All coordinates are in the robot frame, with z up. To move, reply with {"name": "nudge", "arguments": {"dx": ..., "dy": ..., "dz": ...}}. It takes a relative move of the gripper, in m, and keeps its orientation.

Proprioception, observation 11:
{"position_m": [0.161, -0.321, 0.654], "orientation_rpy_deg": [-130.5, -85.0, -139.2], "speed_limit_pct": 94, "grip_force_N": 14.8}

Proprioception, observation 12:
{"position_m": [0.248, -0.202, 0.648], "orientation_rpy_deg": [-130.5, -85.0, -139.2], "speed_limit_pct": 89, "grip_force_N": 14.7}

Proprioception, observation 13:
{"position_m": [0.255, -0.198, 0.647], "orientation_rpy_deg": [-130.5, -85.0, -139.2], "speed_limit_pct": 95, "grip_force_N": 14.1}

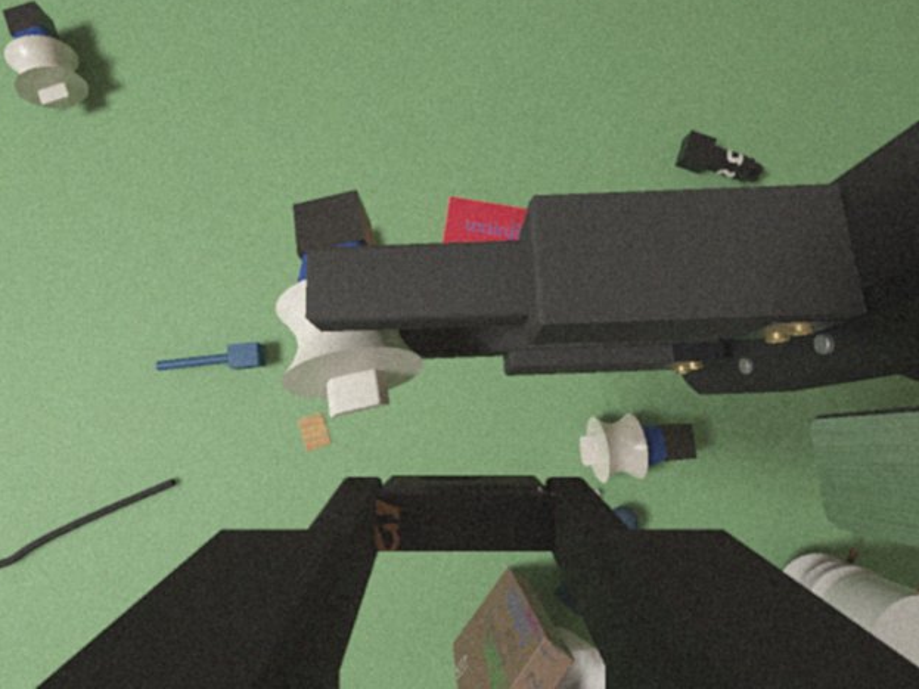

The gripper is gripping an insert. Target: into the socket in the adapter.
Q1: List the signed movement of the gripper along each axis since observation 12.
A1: [0.007, 0.004, -0.001]
